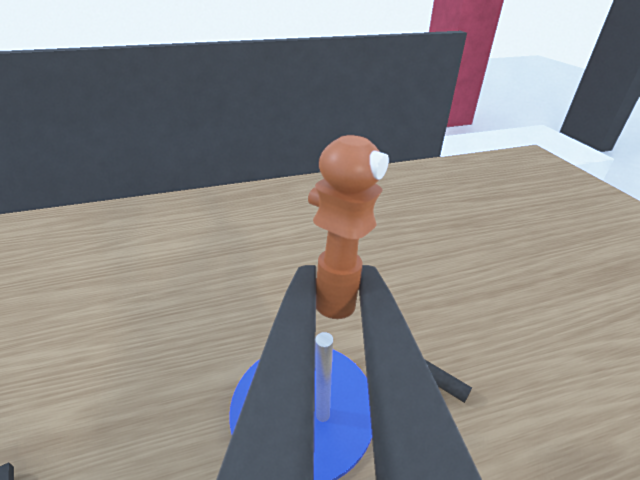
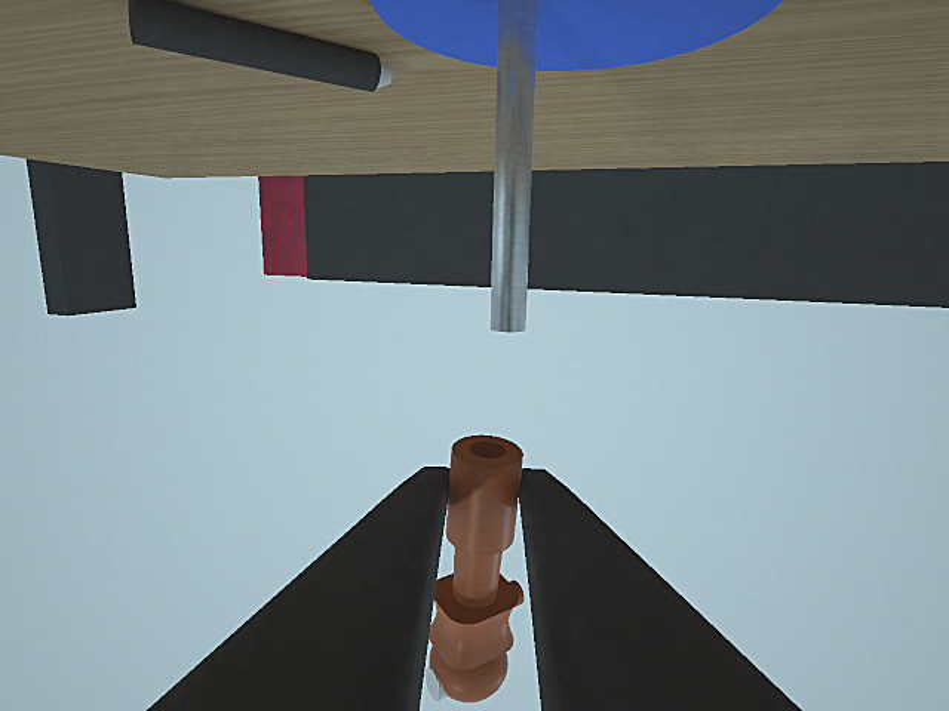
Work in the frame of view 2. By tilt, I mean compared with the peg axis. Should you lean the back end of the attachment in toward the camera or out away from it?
toward
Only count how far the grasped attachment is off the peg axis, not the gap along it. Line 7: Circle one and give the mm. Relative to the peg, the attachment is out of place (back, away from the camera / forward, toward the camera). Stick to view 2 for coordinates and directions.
Forward, toward the camera, 4.0 mm
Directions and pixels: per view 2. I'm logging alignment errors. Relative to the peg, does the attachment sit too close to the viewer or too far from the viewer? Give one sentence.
It sits too close to the viewer.
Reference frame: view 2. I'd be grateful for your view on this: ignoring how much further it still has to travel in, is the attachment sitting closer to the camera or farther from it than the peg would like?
closer
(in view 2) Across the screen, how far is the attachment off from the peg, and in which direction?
3.8 mm to the left
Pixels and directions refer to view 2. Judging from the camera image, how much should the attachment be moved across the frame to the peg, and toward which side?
3.8 mm toward the right
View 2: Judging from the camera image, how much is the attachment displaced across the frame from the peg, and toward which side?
3.8 mm toward the left
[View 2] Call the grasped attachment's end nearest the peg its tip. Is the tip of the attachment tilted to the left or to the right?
The tip is tilted to the right.
